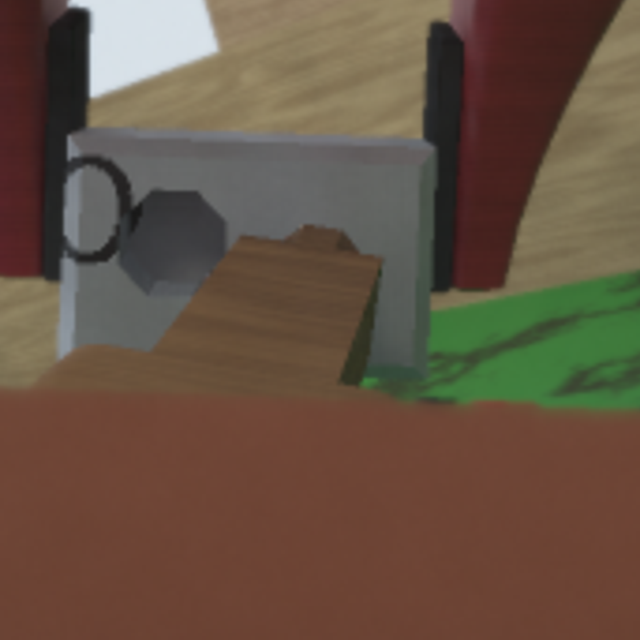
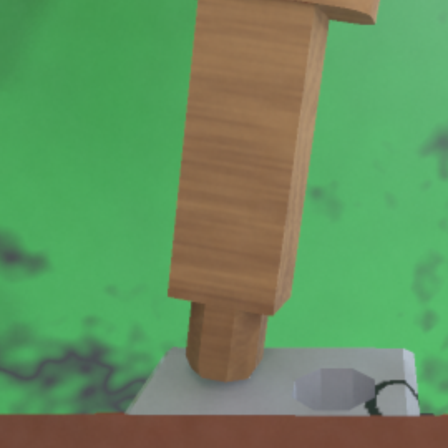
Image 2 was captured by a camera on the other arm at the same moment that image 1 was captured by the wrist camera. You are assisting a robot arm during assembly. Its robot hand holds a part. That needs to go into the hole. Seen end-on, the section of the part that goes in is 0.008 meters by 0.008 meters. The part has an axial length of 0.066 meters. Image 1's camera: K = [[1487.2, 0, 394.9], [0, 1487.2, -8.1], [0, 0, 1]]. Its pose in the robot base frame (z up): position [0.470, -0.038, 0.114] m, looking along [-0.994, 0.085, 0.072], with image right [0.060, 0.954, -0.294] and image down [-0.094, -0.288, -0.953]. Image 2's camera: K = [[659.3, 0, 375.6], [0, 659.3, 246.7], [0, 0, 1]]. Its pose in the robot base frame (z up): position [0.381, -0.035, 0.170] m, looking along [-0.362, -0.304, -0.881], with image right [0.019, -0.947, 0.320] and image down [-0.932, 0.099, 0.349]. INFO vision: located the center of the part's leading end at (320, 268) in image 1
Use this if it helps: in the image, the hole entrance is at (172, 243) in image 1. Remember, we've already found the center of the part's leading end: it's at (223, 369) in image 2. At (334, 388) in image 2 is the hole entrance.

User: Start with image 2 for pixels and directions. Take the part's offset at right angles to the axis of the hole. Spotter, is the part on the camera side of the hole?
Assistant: No

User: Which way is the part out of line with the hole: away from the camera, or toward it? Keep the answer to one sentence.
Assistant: It is out of line away from the camera.

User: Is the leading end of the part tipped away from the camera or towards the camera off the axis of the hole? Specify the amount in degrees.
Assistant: Towards, 6°

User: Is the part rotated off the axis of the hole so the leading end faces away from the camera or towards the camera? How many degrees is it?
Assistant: Towards, 6°

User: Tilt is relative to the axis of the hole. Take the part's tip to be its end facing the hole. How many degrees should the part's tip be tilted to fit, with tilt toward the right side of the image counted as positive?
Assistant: 10°

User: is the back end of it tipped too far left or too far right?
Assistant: right
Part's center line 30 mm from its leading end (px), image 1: (258, 388)
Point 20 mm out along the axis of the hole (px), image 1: (152, 279)
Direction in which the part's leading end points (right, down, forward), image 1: [0.09, -0.08, 0.99]
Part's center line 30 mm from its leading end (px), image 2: (255, 104)
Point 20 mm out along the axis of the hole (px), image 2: (330, 216)
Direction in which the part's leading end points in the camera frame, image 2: [-0.16, 0.97, 0.19]
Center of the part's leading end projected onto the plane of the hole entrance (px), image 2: (224, 380)
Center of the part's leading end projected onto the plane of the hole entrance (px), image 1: (319, 265)

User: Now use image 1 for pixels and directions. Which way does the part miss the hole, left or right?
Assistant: right

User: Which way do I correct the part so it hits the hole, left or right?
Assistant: left
